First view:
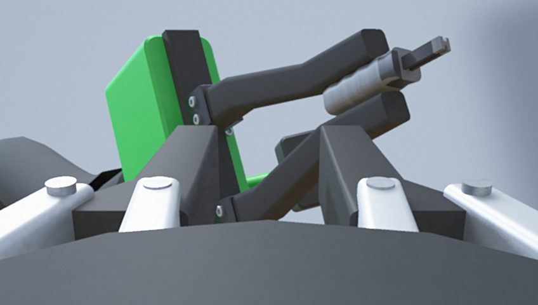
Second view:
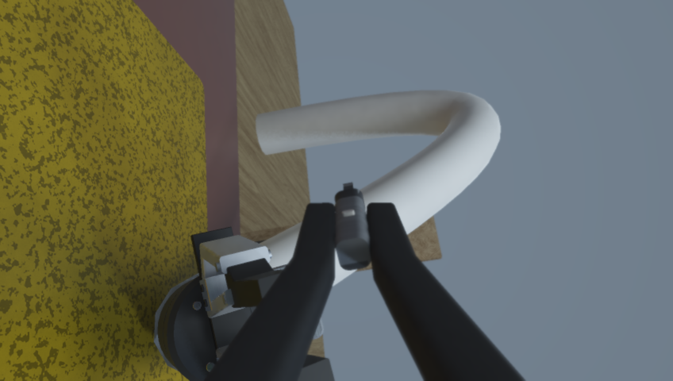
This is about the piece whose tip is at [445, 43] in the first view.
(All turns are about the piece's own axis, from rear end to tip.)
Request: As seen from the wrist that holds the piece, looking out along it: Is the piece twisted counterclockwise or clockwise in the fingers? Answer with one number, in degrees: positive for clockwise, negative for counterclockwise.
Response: -12
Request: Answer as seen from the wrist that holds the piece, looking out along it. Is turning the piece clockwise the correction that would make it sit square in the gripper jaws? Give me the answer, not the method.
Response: Yes
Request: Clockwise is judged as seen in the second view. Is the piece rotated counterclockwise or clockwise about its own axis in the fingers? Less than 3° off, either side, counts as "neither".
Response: Counterclockwise
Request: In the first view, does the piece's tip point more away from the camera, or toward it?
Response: Toward
